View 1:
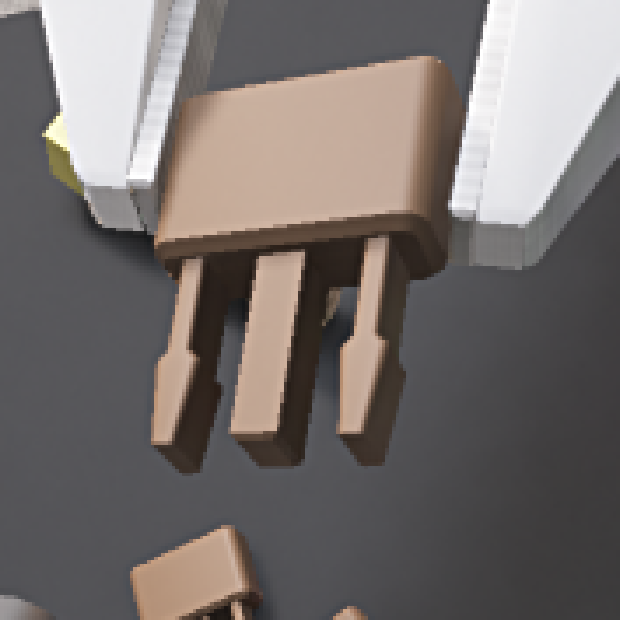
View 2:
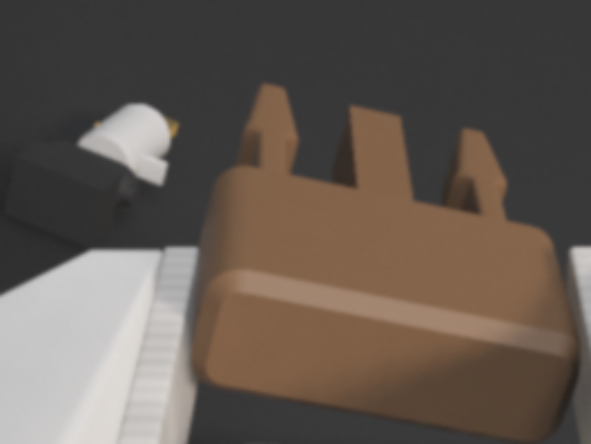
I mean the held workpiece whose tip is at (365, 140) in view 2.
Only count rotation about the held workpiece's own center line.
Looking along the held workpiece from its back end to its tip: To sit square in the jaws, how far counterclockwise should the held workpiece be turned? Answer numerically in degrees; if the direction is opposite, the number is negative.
15.0
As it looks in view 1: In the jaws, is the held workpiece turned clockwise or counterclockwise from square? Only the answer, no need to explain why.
Counterclockwise
